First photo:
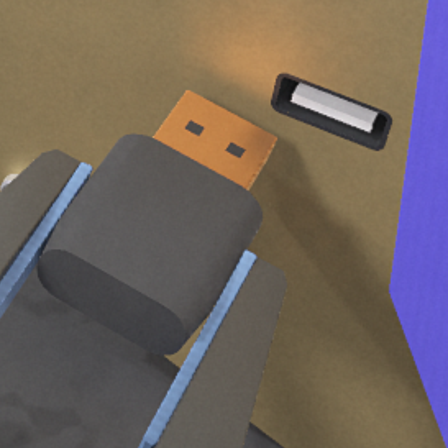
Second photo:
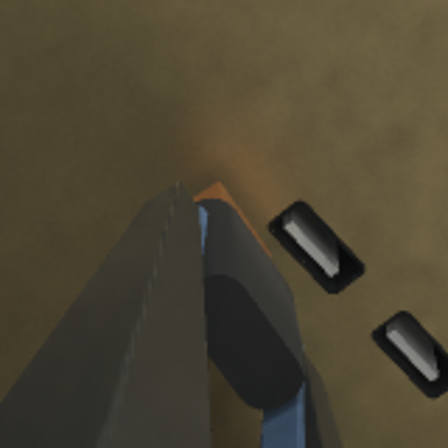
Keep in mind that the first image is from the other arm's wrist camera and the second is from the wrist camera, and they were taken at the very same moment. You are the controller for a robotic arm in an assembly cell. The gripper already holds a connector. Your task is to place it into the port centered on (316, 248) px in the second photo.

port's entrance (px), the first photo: [330, 111]
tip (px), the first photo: [226, 125]
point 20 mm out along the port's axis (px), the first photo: [267, 228]
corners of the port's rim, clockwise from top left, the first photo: [282, 75], [388, 116], [378, 147], [274, 107]
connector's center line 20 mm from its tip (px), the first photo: [160, 226]
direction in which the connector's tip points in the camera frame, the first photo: [0.47, -0.51, 0.72]
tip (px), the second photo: [230, 225]
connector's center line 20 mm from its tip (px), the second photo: [237, 291]
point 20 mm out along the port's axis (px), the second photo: [320, 325]
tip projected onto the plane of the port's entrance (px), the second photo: [231, 215]
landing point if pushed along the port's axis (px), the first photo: [236, 109]

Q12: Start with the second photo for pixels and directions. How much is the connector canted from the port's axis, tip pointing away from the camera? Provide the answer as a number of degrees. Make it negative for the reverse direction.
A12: 4.2

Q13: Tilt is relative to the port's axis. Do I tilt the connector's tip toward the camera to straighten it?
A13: Yes.

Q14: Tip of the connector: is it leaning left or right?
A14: Left.

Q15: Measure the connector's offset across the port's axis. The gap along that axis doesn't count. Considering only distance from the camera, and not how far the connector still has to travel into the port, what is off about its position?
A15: It is too close to the camera

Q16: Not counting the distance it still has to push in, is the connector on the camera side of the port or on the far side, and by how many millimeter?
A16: On the camera side, 4.4 mm.

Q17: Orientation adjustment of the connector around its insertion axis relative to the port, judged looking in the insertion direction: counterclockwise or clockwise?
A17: counterclockwise

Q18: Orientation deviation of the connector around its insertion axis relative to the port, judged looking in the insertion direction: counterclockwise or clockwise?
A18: clockwise
